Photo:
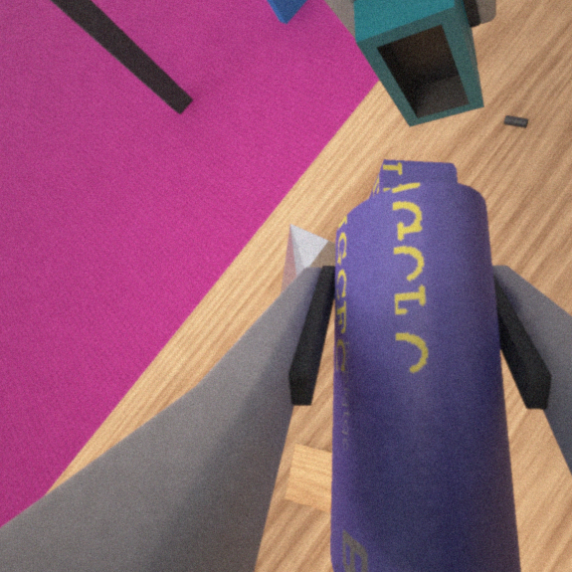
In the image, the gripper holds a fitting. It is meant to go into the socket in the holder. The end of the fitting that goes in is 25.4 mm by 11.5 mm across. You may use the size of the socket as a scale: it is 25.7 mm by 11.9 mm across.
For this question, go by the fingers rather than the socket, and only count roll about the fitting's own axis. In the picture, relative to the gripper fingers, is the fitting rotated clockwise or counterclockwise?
It's rotated clockwise.

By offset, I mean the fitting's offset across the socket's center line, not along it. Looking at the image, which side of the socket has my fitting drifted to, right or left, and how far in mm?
Left, 6.8 mm

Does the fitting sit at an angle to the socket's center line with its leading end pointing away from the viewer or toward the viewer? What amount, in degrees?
0°

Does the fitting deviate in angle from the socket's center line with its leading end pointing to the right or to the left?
Right

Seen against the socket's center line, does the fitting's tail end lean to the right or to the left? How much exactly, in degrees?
3° left

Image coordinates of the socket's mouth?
[427, 78]

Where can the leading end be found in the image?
[402, 190]

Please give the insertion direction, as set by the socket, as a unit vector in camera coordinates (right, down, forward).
[-0.04, -0.95, 0.32]

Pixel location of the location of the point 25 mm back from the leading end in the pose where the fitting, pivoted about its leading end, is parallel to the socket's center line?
[413, 331]

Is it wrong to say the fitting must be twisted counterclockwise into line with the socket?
No

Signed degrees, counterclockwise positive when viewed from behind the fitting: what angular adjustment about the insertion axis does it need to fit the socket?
+31

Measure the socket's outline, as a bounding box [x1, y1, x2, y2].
[375, 24, 469, 118]

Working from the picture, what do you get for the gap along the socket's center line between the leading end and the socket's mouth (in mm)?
23.8

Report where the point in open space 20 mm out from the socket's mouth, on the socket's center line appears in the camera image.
[437, 169]

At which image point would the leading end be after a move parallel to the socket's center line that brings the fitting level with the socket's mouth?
[393, 81]

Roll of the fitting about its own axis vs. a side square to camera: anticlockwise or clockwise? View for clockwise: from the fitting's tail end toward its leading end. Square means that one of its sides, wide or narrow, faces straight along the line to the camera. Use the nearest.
Clockwise

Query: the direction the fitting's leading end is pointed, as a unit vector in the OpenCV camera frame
[0.01, -0.95, 0.30]

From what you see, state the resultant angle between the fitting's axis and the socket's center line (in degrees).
3
